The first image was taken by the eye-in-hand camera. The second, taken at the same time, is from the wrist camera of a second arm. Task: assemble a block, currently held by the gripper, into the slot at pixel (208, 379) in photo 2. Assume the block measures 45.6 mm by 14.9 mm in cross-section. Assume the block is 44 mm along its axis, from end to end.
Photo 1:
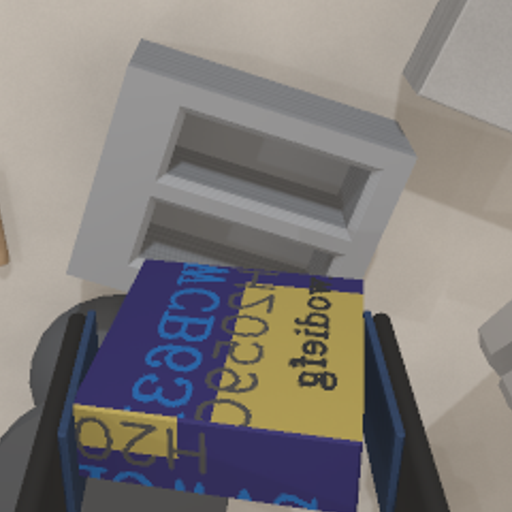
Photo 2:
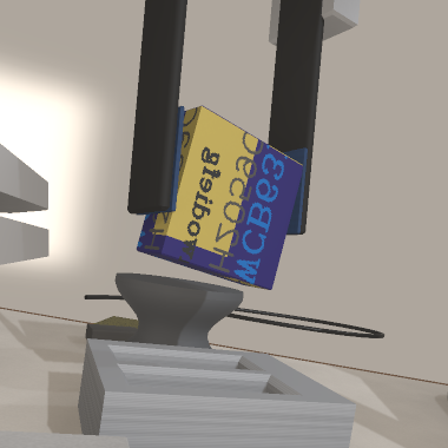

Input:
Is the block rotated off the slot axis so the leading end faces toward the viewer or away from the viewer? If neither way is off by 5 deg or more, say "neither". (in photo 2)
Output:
Toward
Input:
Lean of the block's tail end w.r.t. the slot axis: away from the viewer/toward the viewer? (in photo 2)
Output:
Away
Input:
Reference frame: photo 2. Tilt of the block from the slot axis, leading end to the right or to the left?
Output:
Left
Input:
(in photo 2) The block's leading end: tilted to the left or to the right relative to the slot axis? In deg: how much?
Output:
6 deg left
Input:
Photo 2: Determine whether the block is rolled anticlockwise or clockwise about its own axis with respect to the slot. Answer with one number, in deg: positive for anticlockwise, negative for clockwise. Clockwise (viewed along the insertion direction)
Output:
18
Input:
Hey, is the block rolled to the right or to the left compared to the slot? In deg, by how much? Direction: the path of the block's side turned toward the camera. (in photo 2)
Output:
18 deg right
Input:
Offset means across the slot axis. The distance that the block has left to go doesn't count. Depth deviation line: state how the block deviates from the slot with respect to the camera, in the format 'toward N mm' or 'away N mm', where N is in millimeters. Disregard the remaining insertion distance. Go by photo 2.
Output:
away 13.8 mm
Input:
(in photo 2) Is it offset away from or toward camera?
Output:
Away
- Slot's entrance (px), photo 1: (268, 176)
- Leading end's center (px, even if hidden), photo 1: (251, 298)
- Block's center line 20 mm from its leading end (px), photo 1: (236, 360)
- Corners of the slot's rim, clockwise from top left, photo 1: (185, 115), (373, 174), (347, 233), (165, 177)
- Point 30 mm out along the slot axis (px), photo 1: (273, 237)
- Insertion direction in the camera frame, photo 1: [0.02, -0.34, 0.94]
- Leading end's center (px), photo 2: (207, 271)
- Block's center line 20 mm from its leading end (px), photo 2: (223, 212)
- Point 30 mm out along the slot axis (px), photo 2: (223, 278)
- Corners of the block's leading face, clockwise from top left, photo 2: (137, 251), (161, 254), (269, 290), (242, 285)
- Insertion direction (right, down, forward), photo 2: [-0.15, 0.99, 0.05]
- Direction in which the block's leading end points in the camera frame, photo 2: [-0.26, 0.96, -0.05]
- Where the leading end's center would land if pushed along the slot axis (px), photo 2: (192, 365)
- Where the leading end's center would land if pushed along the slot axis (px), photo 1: (250, 227)
